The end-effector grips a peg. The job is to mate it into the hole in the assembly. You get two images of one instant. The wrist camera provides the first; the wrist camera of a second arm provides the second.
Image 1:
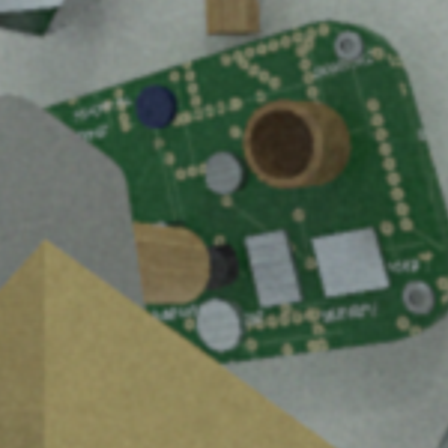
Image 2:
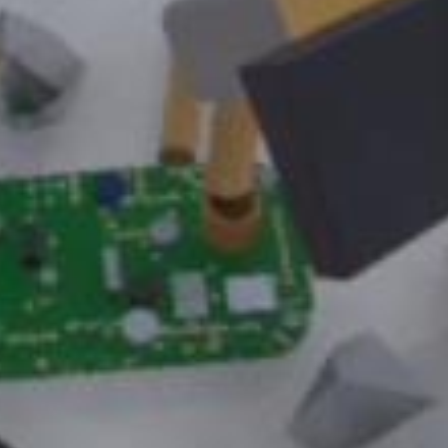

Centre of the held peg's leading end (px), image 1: (177, 265)
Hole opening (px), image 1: (281, 144)
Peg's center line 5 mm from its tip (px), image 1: (157, 264)
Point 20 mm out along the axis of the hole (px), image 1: (215, 146)
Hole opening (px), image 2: (231, 200)
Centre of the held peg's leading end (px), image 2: (227, 180)
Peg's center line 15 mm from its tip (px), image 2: (236, 124)
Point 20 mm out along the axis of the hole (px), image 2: (238, 145)
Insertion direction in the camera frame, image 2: [-0.02, 0.42, 0.91]
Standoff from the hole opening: 28 mm
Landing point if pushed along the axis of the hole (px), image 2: (218, 257)
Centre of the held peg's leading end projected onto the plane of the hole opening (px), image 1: (276, 245)

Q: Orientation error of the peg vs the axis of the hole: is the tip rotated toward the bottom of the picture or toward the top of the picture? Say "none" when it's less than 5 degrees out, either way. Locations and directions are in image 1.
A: Down

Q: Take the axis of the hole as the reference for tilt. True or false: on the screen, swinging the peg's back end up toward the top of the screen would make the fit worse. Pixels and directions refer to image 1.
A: True

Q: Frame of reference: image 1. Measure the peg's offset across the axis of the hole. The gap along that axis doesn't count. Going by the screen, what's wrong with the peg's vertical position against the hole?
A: It's low

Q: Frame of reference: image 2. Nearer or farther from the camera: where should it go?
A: farther

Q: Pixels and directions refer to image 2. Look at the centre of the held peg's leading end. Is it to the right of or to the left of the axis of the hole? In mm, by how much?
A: 1 mm left
